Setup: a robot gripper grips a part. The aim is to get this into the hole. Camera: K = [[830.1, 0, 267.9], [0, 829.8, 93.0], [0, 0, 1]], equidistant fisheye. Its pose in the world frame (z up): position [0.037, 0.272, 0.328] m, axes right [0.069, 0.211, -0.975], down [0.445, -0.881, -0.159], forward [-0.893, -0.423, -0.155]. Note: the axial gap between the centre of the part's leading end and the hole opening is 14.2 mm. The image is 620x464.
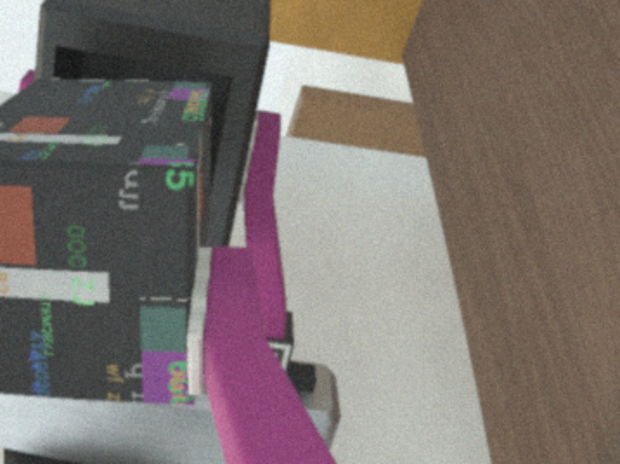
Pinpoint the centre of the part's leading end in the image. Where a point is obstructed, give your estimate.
[124, 164]
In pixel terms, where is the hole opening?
[133, 139]
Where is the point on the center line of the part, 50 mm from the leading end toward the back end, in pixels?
[85, 241]
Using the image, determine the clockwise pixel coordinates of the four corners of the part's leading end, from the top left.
[42, 82], [207, 85], [205, 244], [48, 238]
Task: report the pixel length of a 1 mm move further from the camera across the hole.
3.5
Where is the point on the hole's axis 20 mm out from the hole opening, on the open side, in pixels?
[119, 181]
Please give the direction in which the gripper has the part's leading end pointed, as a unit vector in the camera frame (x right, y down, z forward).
[-0.03, -0.19, 0.98]
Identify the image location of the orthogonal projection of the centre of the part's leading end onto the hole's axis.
[123, 168]
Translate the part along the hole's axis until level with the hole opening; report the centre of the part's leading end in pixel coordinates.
[133, 136]
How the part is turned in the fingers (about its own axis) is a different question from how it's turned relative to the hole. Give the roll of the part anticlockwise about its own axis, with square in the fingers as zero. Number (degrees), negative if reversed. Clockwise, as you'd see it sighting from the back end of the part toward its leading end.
0
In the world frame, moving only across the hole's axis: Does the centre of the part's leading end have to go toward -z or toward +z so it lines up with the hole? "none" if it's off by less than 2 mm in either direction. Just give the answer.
none
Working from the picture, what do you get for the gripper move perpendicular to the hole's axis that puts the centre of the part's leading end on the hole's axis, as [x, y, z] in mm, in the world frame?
[0.0, -0.9, 0.0]
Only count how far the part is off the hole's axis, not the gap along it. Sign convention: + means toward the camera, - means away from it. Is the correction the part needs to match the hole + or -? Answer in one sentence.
The correction is -.
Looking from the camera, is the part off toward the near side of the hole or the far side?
Near side
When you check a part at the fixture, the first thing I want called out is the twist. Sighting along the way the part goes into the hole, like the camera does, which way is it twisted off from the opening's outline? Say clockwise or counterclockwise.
counterclockwise
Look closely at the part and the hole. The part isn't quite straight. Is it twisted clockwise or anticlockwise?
anticlockwise
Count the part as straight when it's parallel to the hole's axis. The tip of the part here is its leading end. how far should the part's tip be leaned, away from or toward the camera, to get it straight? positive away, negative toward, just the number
-15°
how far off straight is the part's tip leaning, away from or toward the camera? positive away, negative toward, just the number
+15°
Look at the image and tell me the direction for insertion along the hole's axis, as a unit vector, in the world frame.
[-1.00, 0.00, -0.08]
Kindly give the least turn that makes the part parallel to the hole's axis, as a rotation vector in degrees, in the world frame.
[1, 1, -15]
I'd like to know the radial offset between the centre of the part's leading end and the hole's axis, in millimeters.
0.9 mm
